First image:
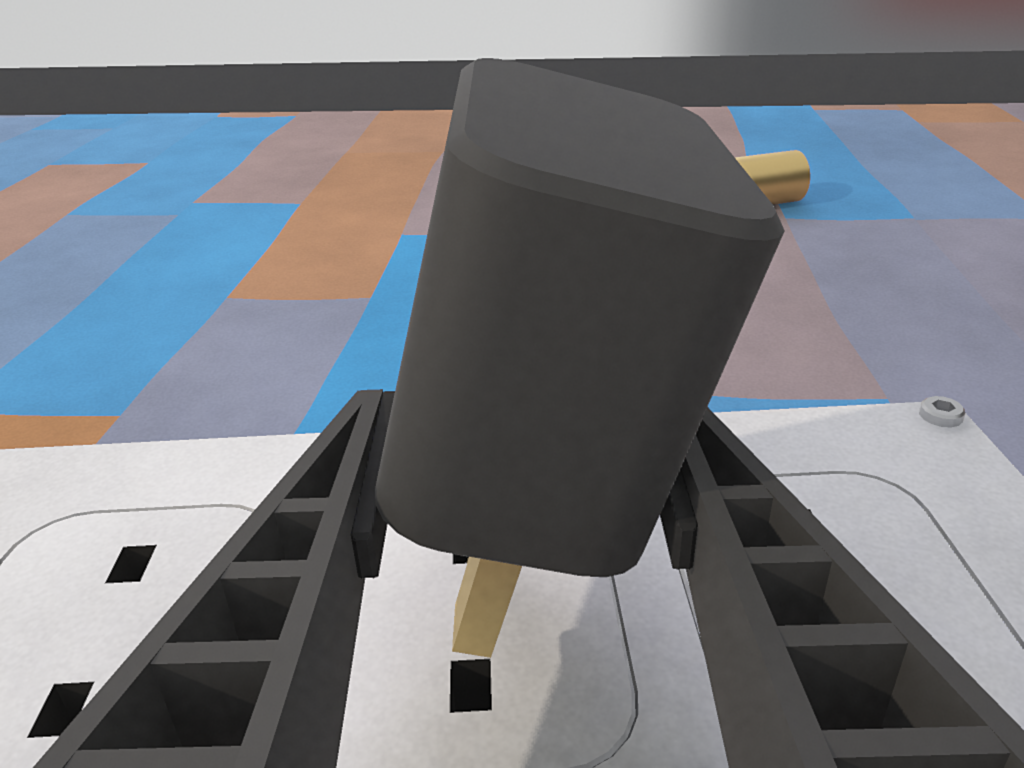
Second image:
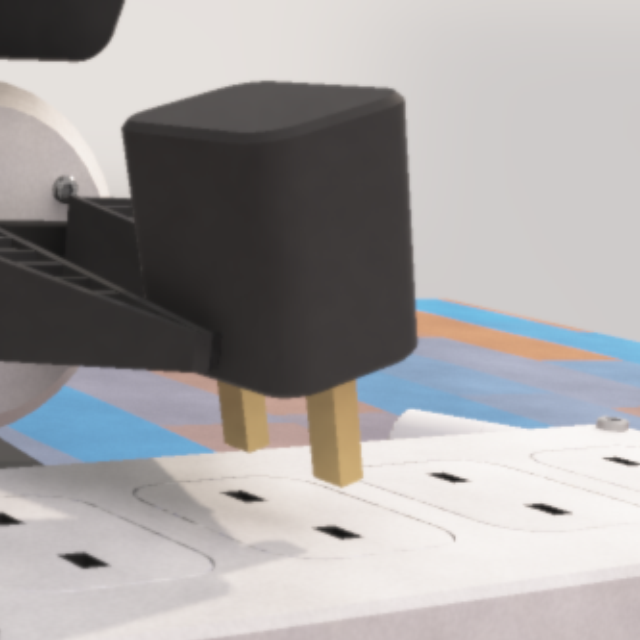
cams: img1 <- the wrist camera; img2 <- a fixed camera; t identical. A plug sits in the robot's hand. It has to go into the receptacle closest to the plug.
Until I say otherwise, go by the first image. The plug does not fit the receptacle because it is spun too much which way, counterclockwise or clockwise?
clockwise

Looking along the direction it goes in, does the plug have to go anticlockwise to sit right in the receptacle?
Yes

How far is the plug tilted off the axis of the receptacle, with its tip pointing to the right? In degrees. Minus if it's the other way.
-15.6

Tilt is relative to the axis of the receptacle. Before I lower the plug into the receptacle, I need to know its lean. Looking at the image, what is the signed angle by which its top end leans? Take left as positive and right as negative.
-15.6°
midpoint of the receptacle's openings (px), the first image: [470, 608]
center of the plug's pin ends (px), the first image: [474, 559]
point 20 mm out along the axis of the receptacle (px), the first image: [459, 476]
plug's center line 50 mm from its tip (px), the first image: [602, 132]
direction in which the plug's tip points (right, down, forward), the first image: [-0.24, 0.83, 0.51]
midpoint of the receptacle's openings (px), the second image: [288, 513]
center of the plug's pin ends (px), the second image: [291, 462]
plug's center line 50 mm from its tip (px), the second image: [256, 110]
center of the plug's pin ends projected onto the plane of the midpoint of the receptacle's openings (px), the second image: [284, 514]
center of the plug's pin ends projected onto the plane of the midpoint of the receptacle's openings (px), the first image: [478, 607]
